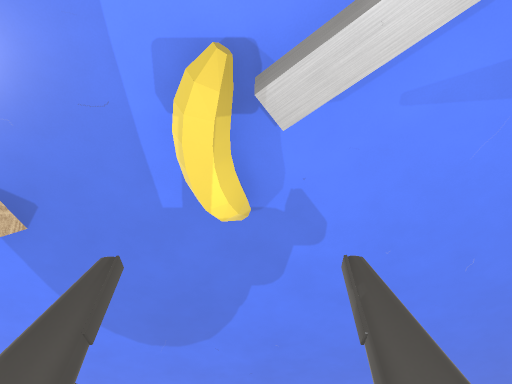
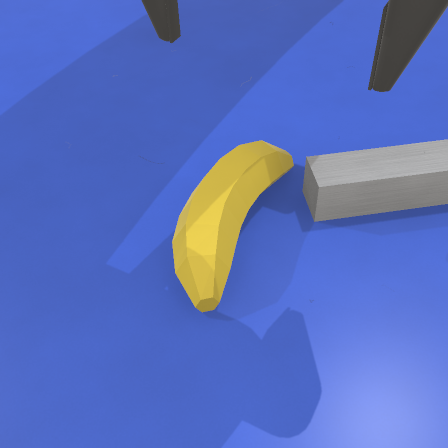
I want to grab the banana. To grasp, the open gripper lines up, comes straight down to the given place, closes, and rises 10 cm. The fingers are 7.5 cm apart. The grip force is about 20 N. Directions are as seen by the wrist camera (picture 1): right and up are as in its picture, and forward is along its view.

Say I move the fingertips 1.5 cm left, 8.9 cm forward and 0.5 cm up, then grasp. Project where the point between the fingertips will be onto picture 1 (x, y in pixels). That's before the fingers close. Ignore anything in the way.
[218, 222]

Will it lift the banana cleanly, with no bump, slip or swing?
No

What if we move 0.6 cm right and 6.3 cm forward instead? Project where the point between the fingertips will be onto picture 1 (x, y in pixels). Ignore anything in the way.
[250, 235]

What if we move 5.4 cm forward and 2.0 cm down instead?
[239, 277]

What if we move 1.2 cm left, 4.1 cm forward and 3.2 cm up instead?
[212, 174]

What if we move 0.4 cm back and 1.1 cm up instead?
[230, 229]

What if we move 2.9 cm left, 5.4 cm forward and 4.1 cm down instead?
[181, 319]

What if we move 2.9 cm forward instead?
[236, 246]

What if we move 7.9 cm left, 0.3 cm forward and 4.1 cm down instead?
[6, 377]
